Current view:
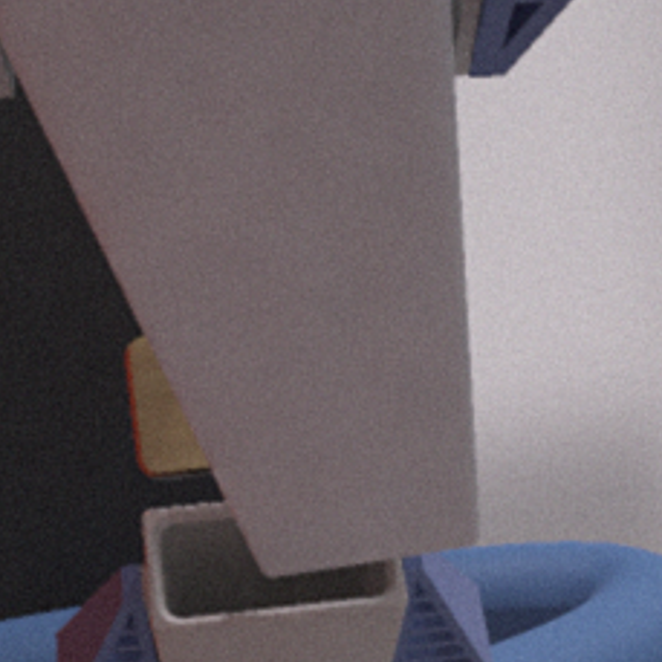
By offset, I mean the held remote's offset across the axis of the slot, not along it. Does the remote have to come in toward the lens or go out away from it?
in

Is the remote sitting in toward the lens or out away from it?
out

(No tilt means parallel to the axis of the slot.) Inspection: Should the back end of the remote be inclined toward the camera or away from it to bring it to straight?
The back end should be inclined 2° away from the camera.

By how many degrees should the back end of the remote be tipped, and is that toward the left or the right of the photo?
9°, toward the right.

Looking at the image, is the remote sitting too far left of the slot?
No

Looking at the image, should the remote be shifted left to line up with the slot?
Yes
